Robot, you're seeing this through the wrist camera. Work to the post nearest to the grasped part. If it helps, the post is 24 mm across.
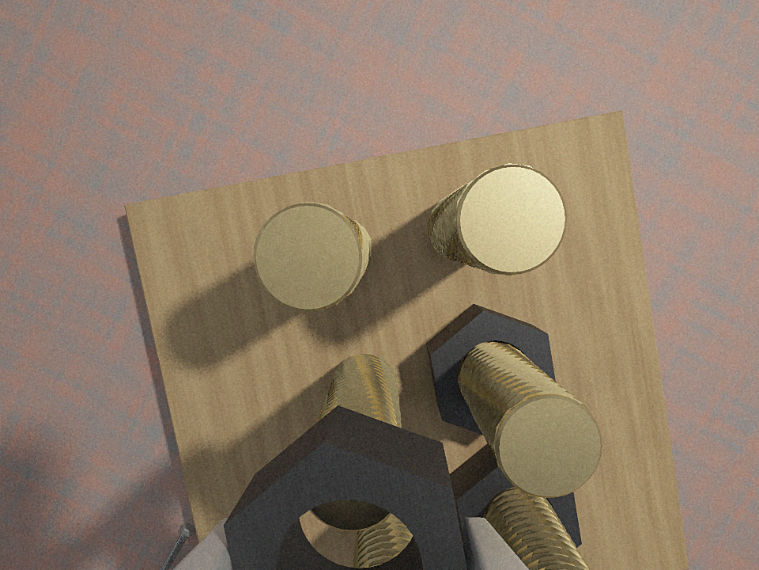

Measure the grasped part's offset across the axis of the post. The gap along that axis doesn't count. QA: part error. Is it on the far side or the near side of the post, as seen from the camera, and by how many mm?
Far side, 1.8 mm

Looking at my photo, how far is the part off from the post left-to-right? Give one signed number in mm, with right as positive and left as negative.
+2.2 mm

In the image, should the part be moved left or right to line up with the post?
Left
